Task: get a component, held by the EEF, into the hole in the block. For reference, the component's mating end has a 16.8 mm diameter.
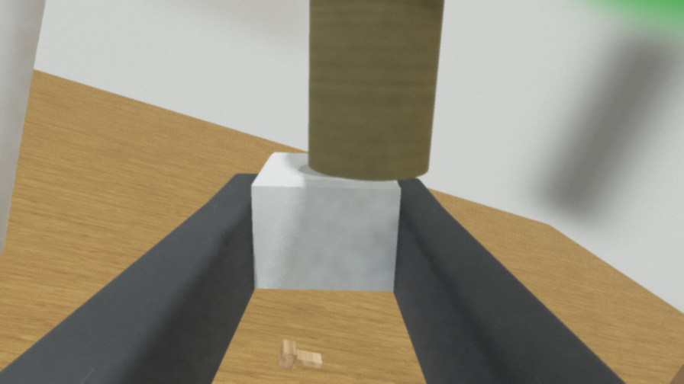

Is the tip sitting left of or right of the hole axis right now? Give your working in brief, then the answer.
Tip at (367, 164), hole at (333, 167)
Gap along the axis ≈ 12.0 mm
Pushed straight in, it lands at (363, 243)
Its miss has a component of 31.1 px right
Scale that way ≈ 5.04 px/mm
Offset = 31.1 / 5.04 = 6.2 mm
Answer: right
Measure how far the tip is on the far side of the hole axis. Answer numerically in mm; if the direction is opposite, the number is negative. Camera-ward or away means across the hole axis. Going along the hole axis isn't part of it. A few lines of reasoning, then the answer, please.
Tip at (367, 164), hole at (333, 167)
Gap along the axis ≈ 12.0 mm
Pushed straight in, it lands at (363, 243)
Its miss has a component of 70.1 px towards the camera
Scale that way ≈ 1.54 px/mm
Offset = 70.1 / 1.54 = 45.5 mm
Answer: -45.5
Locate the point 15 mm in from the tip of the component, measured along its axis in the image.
(373, 52)
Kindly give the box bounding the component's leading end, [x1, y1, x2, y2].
[308, 152, 428, 181]
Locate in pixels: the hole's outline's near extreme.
(332, 176)
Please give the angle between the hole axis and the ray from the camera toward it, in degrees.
76
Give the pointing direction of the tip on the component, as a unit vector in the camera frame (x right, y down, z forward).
[-0.03, 0.95, 0.30]
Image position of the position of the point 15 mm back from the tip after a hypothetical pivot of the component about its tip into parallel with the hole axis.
(373, 52)
